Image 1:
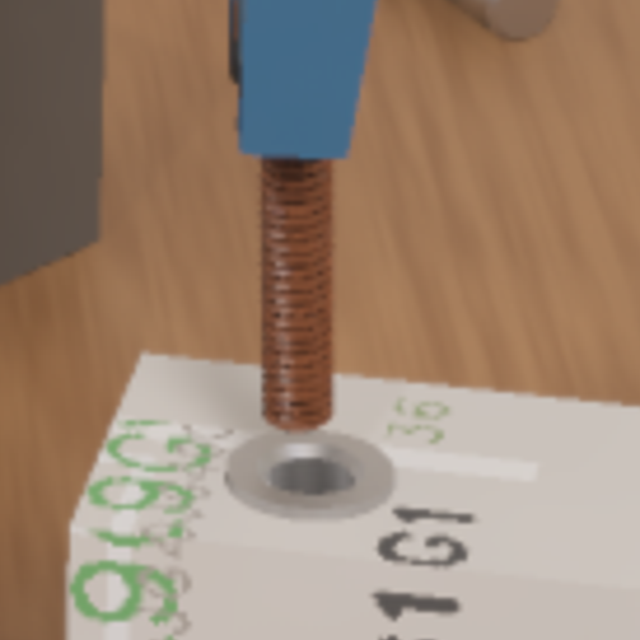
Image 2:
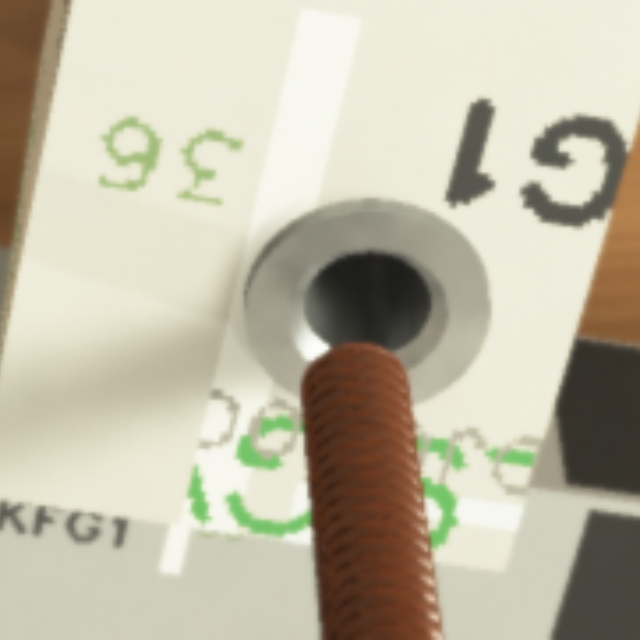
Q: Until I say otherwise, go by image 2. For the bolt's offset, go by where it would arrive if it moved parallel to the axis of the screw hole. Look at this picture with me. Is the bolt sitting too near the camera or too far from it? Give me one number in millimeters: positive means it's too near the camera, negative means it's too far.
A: -1 mm
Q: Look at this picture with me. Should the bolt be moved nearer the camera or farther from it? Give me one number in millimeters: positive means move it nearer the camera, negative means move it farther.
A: +1 mm
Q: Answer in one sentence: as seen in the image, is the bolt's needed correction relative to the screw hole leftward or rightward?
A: Its needed correction is rightward.
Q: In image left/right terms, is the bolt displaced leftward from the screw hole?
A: Yes
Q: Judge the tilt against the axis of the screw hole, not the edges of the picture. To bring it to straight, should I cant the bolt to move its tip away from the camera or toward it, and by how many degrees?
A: Tip away from the camera, 3°
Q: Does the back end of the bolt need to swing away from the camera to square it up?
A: No
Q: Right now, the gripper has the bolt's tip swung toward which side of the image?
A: Left
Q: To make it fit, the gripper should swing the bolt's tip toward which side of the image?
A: Right
